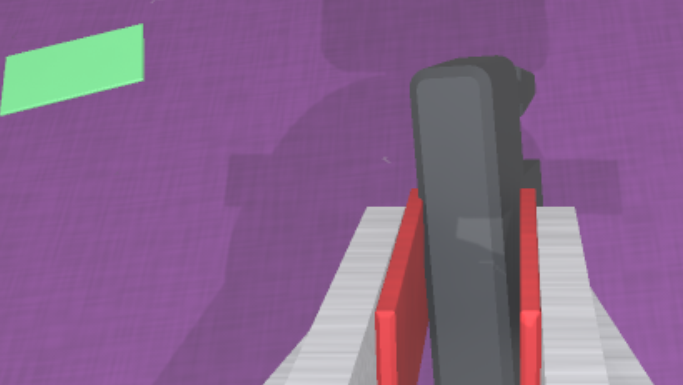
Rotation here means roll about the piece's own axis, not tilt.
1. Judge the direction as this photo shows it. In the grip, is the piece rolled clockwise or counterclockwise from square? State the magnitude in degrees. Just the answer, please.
Counterclockwise, 4°
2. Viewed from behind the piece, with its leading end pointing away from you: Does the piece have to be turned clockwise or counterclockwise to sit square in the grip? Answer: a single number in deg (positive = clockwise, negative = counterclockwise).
4
